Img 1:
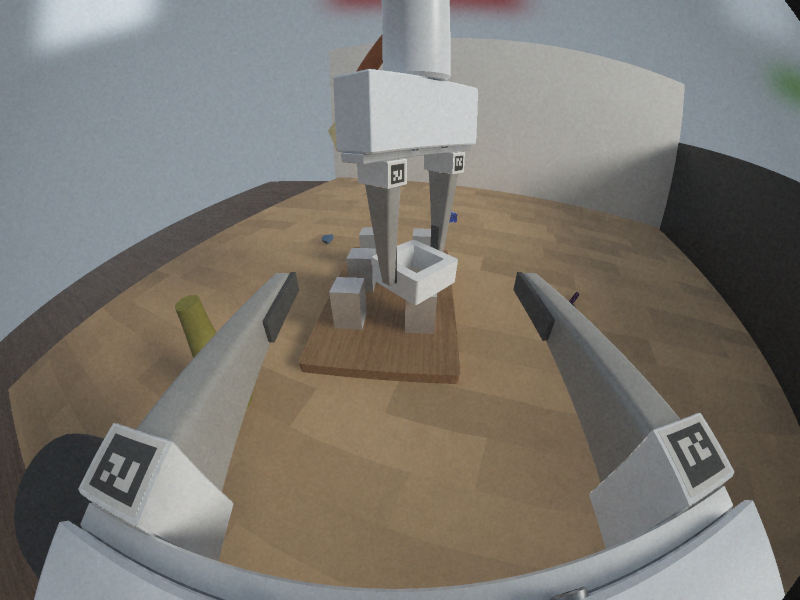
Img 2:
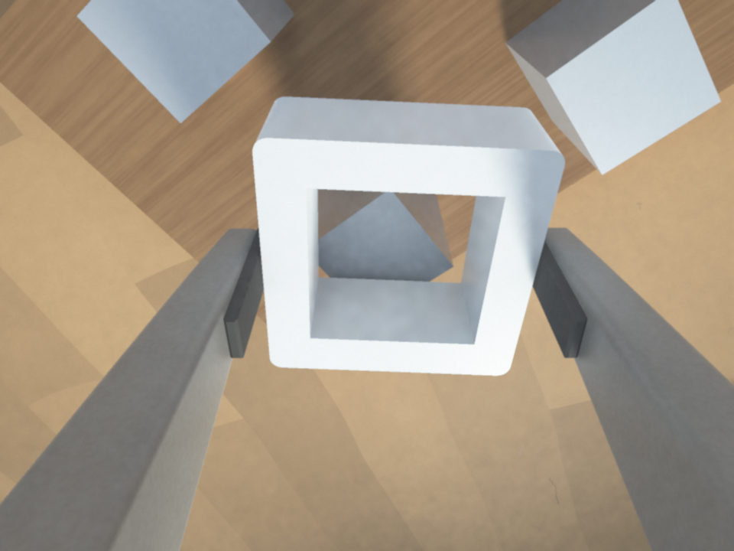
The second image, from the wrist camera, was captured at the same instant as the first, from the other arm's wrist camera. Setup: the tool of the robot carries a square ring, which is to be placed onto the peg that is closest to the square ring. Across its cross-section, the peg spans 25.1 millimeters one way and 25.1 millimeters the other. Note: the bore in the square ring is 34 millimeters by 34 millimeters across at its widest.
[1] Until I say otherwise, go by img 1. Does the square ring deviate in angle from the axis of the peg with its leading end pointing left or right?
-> left

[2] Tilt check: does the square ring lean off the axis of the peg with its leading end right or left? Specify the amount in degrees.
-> left, 2°

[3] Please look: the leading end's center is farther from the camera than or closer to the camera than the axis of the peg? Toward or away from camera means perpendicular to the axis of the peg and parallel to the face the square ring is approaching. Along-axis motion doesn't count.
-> farther

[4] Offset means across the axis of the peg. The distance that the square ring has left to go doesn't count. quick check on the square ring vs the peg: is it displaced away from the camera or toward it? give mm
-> away from the camera, 9.7 mm

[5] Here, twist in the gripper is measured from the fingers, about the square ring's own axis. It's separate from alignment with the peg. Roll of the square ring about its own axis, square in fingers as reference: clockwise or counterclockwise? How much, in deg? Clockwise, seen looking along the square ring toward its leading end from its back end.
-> clockwise, 3°

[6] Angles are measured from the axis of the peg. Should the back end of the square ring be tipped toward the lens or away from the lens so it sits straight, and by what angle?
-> Away from the lens, 2°

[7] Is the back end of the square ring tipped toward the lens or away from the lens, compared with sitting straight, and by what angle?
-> Toward the lens, 2°

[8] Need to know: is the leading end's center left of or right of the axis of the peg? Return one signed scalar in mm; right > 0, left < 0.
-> -6.7

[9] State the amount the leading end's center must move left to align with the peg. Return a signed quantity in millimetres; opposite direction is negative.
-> -6.7
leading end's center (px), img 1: (413, 280)
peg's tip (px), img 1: (421, 288)
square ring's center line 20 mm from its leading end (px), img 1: (415, 259)
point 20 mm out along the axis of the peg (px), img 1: (422, 266)
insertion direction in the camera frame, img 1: [0.01, 0.83, 0.55]
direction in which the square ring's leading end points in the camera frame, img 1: [-0.02, 0.81, 0.58]
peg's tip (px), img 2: (379, 258)
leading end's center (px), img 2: (395, 217)
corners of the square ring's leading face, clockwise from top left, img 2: (271, 95), (536, 107), (490, 312), (284, 304)
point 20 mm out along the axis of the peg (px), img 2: (380, 309)
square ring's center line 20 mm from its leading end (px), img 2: (398, 269)
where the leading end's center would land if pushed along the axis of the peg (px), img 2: (394, 214)
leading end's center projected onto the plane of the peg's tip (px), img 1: (413, 281)
